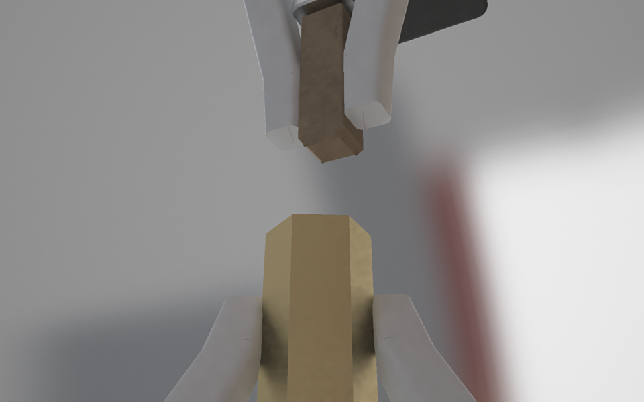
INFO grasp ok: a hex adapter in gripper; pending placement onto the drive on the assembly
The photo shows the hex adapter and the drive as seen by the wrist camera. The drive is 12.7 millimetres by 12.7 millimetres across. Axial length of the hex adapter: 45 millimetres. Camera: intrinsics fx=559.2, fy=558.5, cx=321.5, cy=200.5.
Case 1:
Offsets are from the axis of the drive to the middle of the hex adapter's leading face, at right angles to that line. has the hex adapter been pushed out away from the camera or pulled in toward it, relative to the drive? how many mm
pushed out away from the camera, 7.1 mm
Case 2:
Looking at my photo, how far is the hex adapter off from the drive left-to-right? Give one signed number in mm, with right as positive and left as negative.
-3.0 mm
